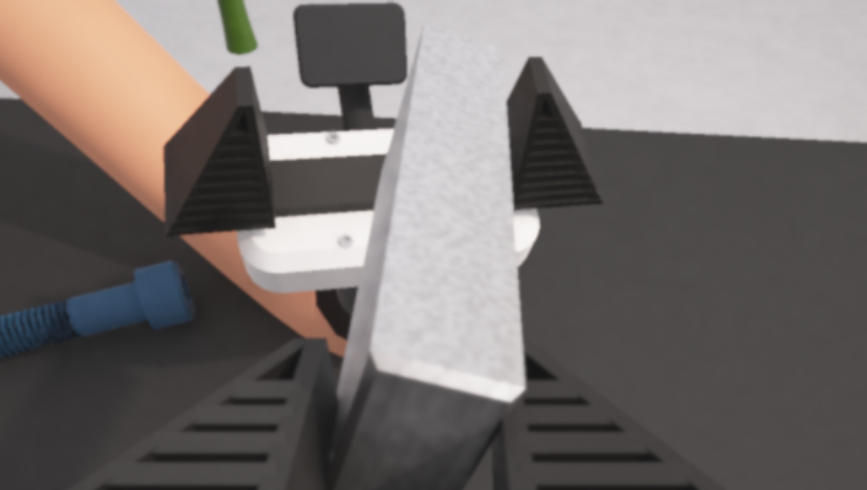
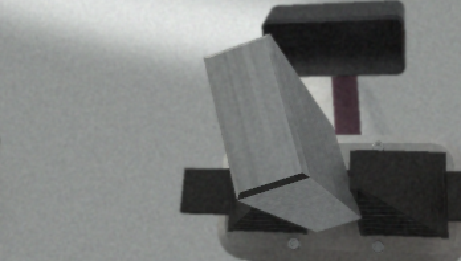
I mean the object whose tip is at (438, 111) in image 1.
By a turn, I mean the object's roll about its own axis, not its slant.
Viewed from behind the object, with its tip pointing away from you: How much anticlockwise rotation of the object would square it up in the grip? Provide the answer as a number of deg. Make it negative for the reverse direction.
18
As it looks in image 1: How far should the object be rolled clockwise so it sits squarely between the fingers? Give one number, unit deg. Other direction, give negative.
-18
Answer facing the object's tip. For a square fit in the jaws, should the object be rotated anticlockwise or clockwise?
Clockwise
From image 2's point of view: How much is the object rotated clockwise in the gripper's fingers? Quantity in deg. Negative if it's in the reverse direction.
-18
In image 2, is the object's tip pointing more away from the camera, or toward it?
Toward
